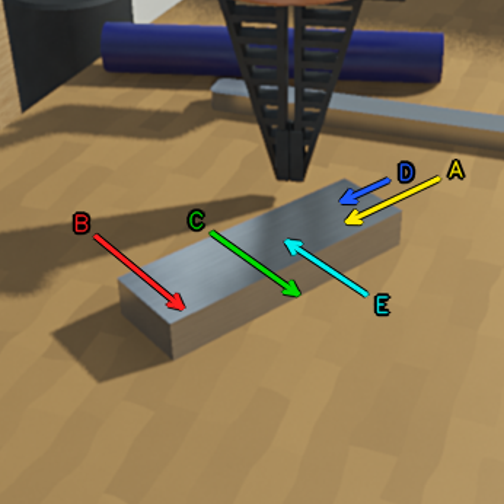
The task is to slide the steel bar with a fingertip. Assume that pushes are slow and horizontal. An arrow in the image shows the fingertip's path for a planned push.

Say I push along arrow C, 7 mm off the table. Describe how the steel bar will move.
It slides, and turns counterclockwise by about 30° (seen from above).
